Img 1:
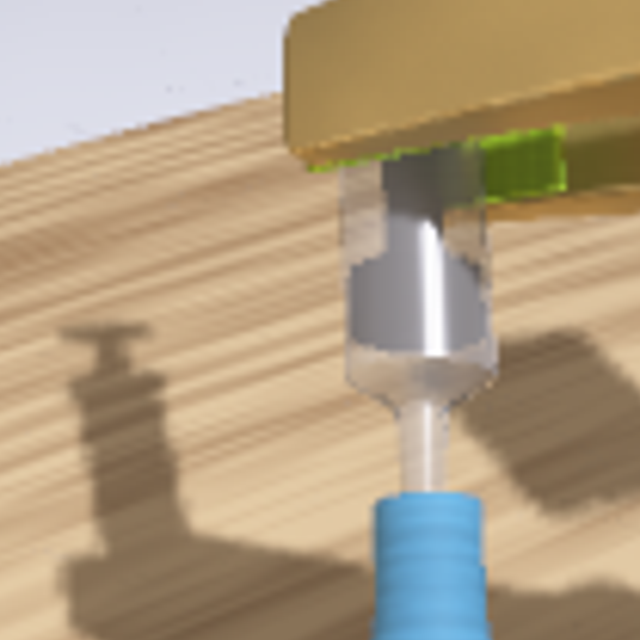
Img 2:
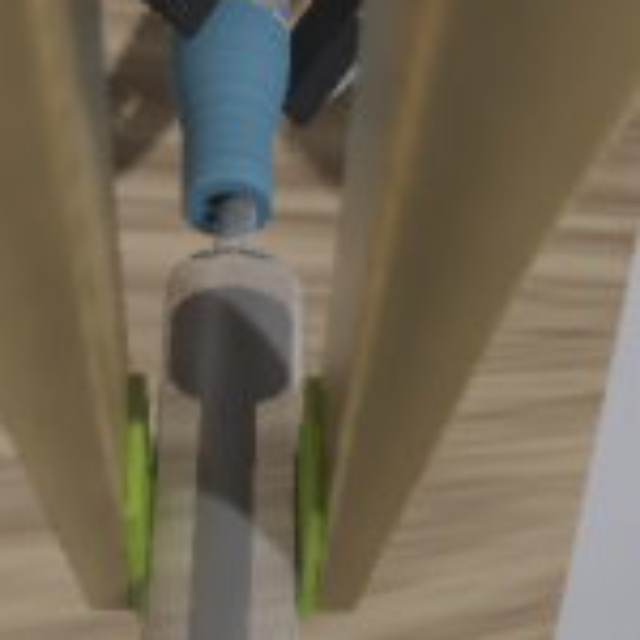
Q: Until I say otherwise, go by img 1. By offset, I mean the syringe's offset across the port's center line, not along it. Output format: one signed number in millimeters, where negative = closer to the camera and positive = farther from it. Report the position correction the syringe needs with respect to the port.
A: 1
